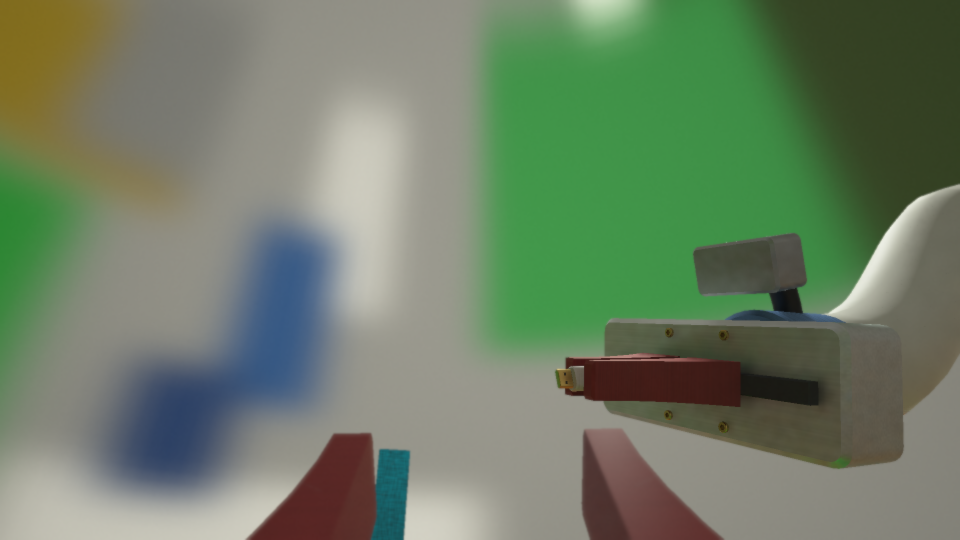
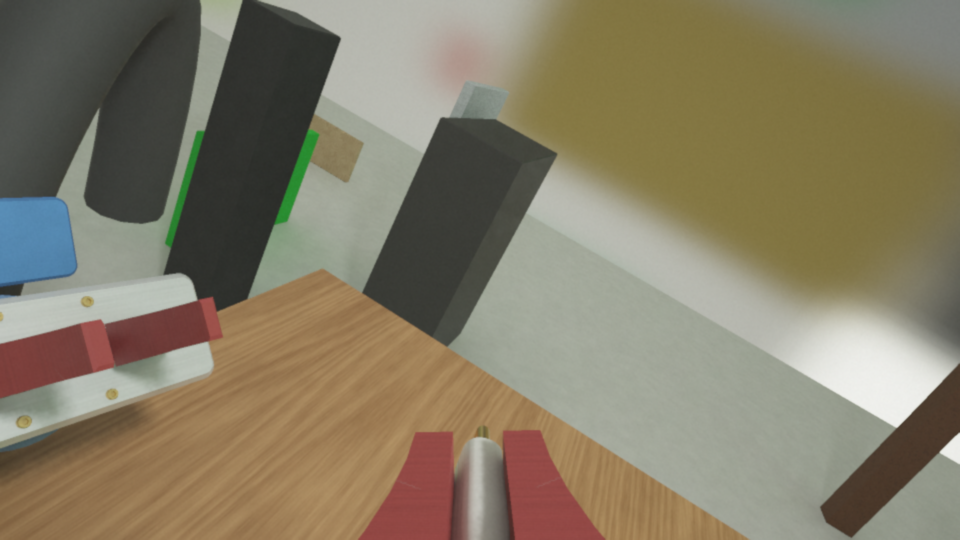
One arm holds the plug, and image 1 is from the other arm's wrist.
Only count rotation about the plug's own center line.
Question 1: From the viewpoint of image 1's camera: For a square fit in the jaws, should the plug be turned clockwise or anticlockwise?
clockwise
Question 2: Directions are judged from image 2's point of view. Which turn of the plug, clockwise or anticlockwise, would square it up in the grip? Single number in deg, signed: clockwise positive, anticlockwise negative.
-20
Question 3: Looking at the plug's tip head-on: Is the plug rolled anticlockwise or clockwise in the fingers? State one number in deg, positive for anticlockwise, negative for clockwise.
20
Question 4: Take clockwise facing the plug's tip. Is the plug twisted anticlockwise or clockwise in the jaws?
anticlockwise
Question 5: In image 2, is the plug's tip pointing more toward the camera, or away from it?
away
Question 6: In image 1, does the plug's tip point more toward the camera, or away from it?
toward
